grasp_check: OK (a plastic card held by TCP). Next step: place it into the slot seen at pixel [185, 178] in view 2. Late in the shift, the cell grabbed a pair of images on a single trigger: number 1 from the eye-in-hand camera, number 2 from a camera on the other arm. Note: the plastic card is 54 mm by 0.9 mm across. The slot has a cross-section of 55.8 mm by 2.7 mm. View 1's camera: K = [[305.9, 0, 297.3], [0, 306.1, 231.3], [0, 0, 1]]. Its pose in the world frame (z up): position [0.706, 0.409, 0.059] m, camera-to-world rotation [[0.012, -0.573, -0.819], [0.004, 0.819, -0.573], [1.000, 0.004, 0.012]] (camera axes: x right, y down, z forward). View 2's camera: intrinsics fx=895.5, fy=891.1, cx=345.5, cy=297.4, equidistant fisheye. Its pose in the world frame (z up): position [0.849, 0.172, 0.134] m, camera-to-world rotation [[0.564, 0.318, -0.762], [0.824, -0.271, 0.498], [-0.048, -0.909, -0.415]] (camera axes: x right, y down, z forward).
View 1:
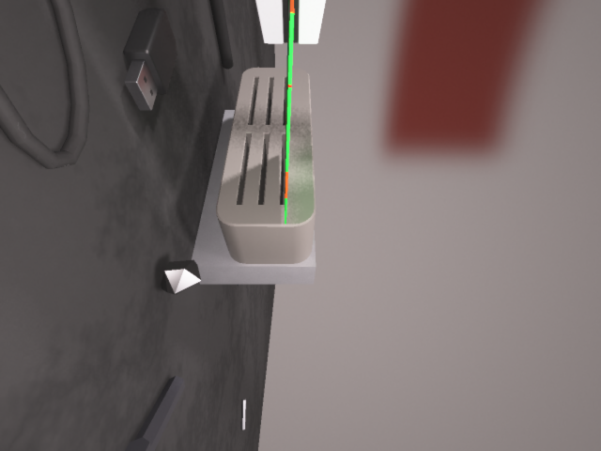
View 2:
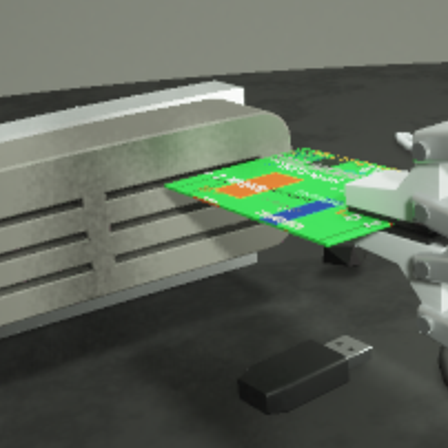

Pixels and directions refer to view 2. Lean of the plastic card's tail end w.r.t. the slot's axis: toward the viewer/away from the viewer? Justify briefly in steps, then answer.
Tip at (236, 166)
50 mm back along its center line: (327, 192)
If it were straight, that would be at (319, 201)
The difference has a component of 4.3 px away from the viewer
At about 2.84 px/mm, that's 4.3 / 2.84 = 1.5 mm
Its tail end leans asin(1.5 / 50) = 2° that way, so its tip points toward the viewer
=> away

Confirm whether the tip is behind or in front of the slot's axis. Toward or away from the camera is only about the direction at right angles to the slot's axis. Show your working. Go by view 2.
View 2: tip at (236, 166), slot at (185, 178)
View 1: tip at (285, 179), slot at (283, 165)
Let g be the gap along the axis, d the offset away from view 2's camera, and s the offset downward in view 2
s ≈ -10.4 mm
In view 2 it looks 13.5 mm out along the axis: 0.46 g + 0.88 d + 0.03 s = 13.5
In view 1 it looks -6.9 mm out along the axis: 0.73 g - 0.54 d + 0.41 s = -6.9
Solving: g = 5.8 mm, d = 12.7 mm
=> behind

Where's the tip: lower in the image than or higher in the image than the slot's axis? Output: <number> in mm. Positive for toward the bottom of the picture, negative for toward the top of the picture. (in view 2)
-10.4

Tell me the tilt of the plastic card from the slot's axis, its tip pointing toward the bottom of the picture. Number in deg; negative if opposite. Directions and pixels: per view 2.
4

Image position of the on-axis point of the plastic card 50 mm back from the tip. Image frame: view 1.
(288, 87)

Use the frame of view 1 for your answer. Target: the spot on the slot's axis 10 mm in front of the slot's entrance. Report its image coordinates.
(283, 150)

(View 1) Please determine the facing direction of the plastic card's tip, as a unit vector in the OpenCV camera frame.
[-0.05, 0.52, 0.85]

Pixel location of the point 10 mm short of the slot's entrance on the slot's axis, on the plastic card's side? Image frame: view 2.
(198, 184)

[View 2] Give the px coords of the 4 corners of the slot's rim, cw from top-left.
(105, 193), (259, 157), (259, 164), (106, 201)

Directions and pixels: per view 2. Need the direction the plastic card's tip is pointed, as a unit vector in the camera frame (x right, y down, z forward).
[-0.61, -0.26, 0.74]

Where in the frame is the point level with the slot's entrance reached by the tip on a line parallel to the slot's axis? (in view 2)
(228, 163)

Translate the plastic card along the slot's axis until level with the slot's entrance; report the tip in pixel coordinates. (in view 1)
(285, 186)
